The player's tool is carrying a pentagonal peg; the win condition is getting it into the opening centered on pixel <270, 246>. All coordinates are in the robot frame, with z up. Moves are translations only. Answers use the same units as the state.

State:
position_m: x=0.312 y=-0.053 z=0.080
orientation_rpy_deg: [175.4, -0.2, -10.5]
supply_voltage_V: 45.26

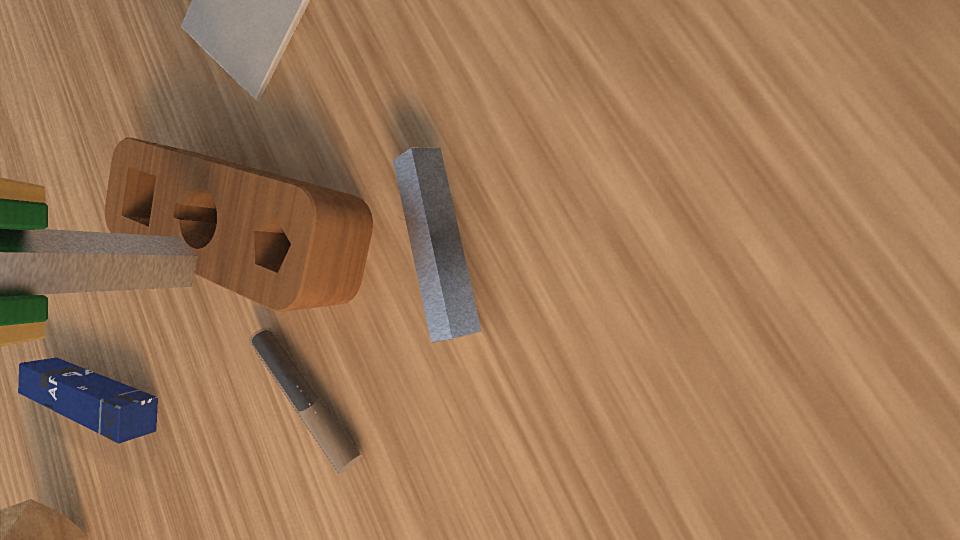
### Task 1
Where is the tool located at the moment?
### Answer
x=0.312 y=-0.053 z=0.080
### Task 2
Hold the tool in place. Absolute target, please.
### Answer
x=0.312 y=-0.053 z=0.080
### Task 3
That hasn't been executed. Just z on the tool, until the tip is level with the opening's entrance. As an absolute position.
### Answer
x=0.312 y=-0.053 z=0.063
